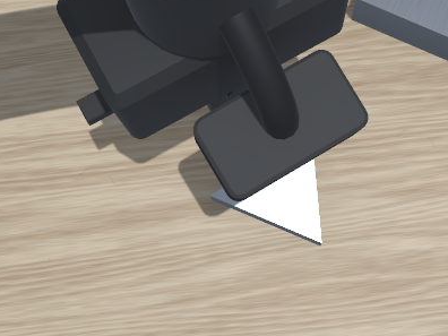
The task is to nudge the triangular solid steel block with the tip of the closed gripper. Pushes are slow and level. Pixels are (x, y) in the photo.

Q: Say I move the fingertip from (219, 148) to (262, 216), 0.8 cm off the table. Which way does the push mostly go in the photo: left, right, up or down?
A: down

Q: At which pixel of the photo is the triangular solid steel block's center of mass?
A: (281, 192)

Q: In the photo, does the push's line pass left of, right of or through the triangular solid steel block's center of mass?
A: Left of it

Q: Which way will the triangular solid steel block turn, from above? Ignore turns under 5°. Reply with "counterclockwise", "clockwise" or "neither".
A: counterclockwise
